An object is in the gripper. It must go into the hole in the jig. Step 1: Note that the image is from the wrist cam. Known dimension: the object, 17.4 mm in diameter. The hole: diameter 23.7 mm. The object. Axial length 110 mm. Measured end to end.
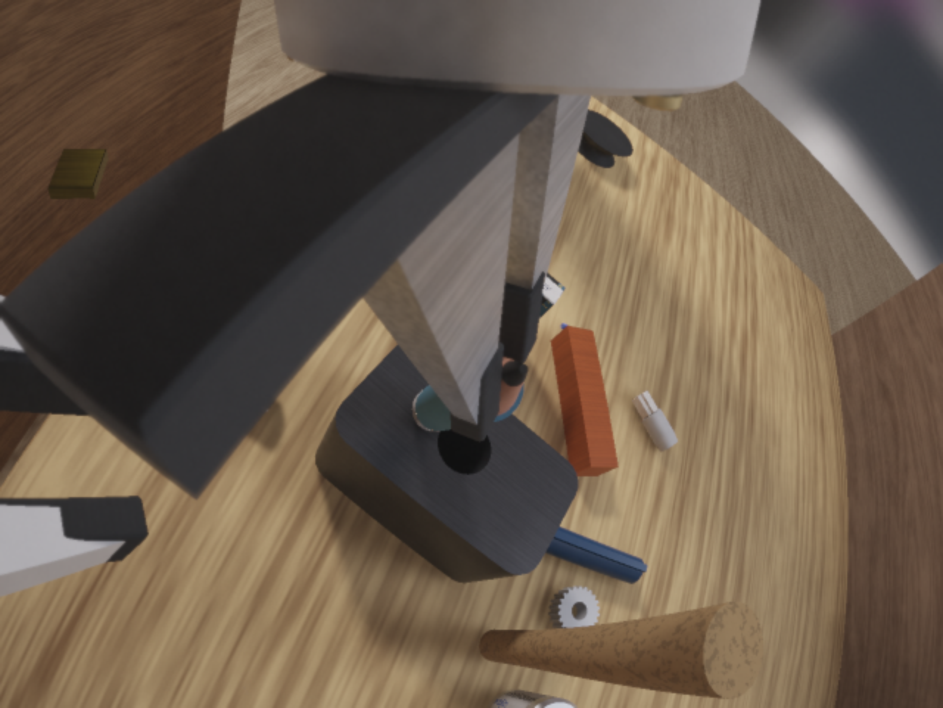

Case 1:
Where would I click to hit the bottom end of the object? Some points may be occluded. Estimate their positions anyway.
(433, 409)
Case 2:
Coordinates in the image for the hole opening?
(464, 446)
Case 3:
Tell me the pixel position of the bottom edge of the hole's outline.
(464, 474)
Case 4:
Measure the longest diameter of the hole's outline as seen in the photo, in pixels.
58 px
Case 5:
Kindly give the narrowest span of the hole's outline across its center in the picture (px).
51 px
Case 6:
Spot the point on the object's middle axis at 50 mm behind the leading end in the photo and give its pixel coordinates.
(459, 398)
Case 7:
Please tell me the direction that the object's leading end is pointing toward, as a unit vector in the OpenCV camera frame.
[-0.22, 0.17, 0.96]
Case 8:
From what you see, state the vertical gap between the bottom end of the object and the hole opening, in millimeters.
4.7 mm
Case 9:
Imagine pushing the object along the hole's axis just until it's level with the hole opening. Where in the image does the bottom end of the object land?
(429, 413)
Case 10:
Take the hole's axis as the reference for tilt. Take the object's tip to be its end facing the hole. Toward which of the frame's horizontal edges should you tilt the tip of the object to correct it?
Toward the bottom edge
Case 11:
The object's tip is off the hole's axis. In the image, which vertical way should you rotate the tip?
Down
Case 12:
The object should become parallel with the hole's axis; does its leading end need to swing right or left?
left
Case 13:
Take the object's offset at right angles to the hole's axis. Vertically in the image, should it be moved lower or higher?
Lower
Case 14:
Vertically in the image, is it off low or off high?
High
